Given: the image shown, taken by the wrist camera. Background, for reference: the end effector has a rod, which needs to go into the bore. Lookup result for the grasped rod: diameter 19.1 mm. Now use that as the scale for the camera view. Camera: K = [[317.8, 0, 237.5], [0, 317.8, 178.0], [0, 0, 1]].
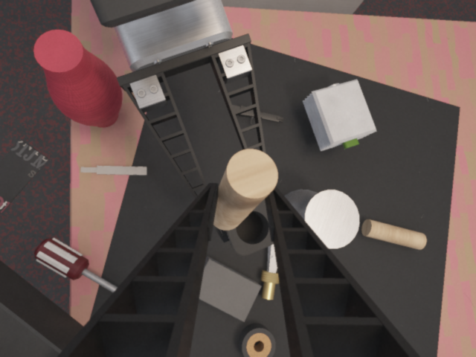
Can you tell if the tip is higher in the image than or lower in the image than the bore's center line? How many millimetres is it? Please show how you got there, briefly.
Tip at [226, 213], bore at [252, 227]
Gap along the axis ≈ 23.4 mm
Pushed straight in, it lands at [224, 213]
Its miss has a component of 14.2 px up in the image
Scale that way ≈ 1.59 px/mm
Offset = 14.2 / 1.59 = 8.9 mm
=> 8.9 mm higher
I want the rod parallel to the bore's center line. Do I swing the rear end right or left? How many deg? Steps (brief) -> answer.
Tip at [226, 213]
50 mm back along its center line: [243, 187]
If it were straight, that would be at [230, 213]
The difference has a component of 13.3 px right
At about 2.42 px/mm, that's 13.3 / 2.42 = 5.5 mm
Its rear end leans asin(5.5 / 50) = 6° that way, so its tip points left
=> 6° left
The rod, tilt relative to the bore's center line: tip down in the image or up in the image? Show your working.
Tip at [226, 213]
50 mm back along its center line: [243, 187]
If it were straight, that would be at [230, 213]
The difference has a component of 26.4 px up in the image
At about 2.43 px/mm, that's 26.4 / 2.43 = 10.9 mm
Its rear end leans asin(10.9 / 50) = 13° that way, so its tip points down in the image
=> Down
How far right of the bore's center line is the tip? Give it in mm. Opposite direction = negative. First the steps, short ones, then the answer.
Tip at [226, 213], bore at [252, 227]
Gap along the axis ≈ 23.4 mm
Pushed straight in, it lands at [224, 213]
Its miss has a component of 27.7 px left
Scale that way ≈ 1.57 px/mm
Offset = 27.7 / 1.57 = 17.6 mm
=> -17.6
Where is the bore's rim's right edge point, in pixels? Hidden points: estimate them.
[268, 227]
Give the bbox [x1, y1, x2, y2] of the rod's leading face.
[209, 197, 242, 230]
